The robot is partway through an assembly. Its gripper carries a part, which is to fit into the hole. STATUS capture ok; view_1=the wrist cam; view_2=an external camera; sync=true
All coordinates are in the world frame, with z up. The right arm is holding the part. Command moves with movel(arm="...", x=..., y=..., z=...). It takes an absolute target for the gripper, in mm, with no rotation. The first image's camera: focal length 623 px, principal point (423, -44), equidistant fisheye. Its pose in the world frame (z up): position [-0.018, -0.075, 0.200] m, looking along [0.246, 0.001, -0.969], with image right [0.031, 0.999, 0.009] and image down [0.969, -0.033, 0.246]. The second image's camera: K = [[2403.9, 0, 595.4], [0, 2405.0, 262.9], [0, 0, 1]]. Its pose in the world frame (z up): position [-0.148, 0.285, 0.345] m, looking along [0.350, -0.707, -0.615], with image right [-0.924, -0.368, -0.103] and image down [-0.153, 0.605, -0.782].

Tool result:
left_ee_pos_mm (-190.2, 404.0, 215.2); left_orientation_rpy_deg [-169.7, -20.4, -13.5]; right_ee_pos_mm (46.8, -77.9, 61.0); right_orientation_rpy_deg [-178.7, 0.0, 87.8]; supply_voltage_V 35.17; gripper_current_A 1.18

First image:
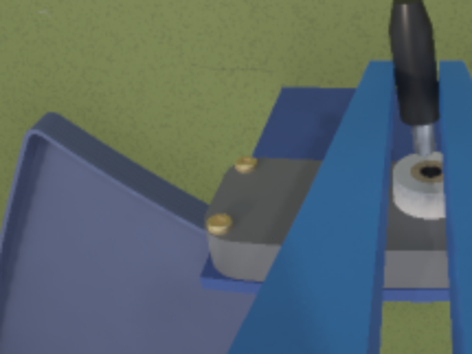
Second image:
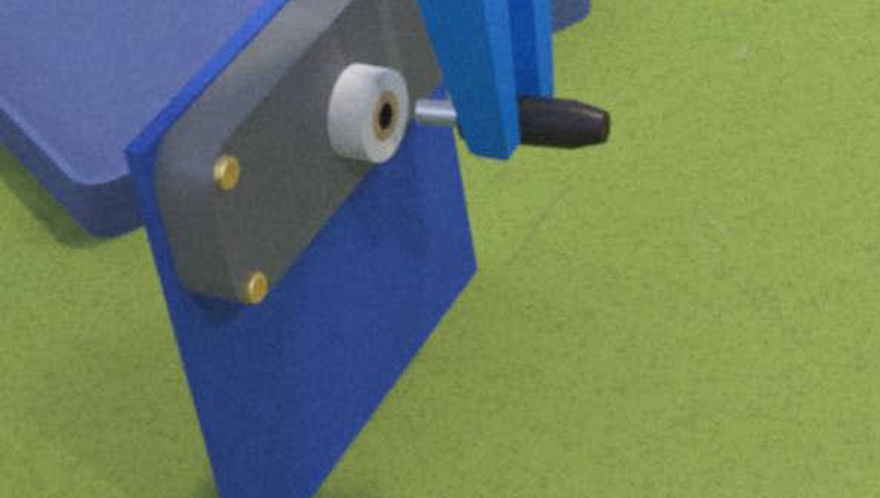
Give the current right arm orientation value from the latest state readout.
[-178.7, 0.0, 87.8]
